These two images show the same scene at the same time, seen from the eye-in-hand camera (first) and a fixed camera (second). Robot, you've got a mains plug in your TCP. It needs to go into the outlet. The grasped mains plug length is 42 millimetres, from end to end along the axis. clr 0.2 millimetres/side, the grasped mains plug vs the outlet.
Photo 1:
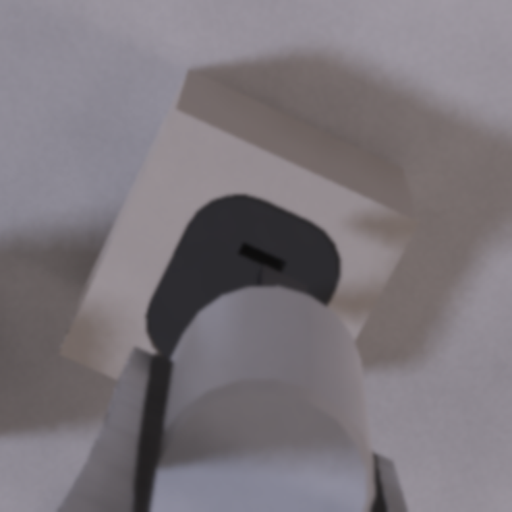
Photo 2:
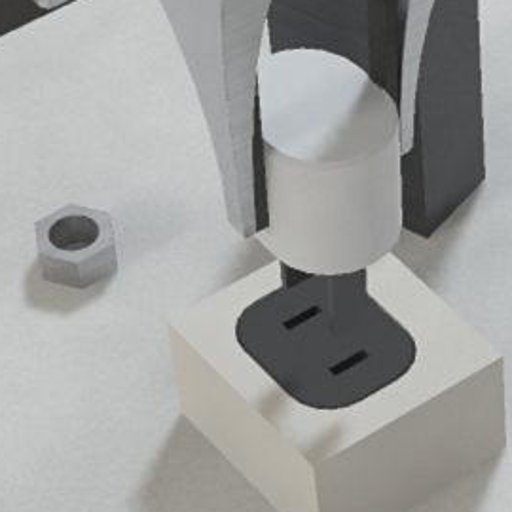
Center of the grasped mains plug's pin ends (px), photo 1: x=261, y=320
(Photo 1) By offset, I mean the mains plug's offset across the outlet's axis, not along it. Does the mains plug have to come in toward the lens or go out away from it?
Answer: out
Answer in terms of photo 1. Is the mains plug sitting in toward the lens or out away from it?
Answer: in
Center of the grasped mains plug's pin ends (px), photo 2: x=324, y=303
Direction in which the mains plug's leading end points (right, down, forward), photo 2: [-0.05, 0.64, 0.77]
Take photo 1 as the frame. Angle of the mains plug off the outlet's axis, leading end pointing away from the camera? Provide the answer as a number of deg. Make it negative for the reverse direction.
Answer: 2
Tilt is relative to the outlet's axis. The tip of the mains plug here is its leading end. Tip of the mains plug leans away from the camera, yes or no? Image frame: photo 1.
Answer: Yes
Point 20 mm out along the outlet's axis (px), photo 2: x=316, y=250
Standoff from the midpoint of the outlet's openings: 12 mm
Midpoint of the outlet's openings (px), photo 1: x=242, y=295
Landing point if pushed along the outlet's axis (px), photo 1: x=262, y=280
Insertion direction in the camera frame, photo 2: [-0.02, 0.64, 0.76]
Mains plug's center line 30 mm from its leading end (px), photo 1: x=253, y=445
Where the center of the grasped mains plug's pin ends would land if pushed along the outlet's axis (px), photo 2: x=330, y=356
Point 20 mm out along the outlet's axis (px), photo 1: x=237, y=367
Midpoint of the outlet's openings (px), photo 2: x=325, y=340
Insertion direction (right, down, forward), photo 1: [0.02, -0.23, 0.97]
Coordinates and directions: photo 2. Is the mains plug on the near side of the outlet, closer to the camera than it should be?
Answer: Yes
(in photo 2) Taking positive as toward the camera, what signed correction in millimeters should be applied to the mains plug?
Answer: -4 mm
